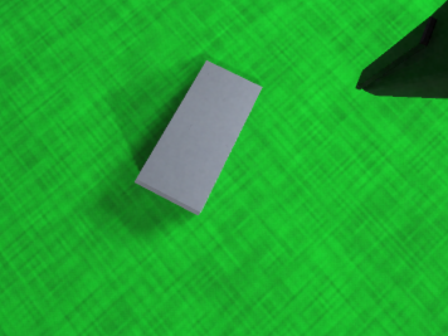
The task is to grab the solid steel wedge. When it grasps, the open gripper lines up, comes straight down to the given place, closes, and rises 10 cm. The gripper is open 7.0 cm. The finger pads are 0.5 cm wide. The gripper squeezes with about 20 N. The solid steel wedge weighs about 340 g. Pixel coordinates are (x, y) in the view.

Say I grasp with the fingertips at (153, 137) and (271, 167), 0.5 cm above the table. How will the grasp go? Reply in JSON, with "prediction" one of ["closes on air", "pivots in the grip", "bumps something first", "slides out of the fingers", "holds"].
{"prediction": "holds"}
